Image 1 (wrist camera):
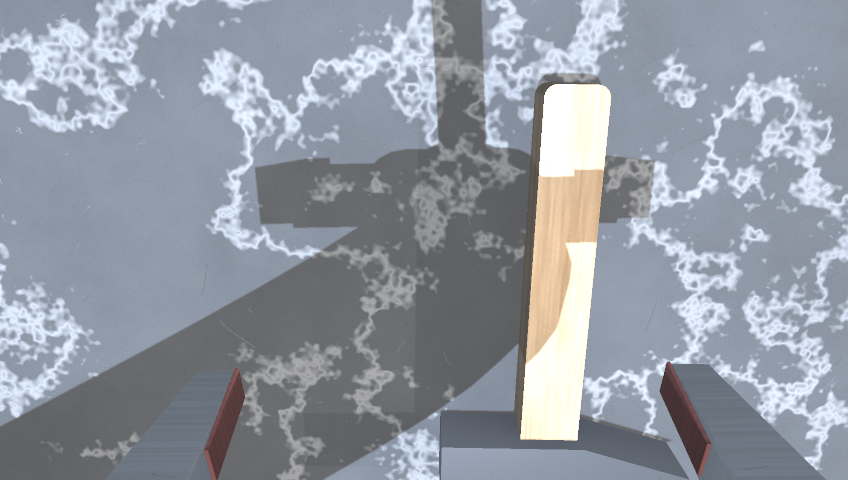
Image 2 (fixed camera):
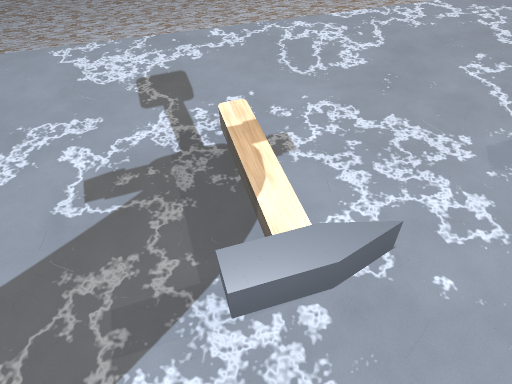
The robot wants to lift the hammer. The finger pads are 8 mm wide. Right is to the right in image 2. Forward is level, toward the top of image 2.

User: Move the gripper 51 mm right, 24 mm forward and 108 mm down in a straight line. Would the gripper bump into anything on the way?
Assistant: No.
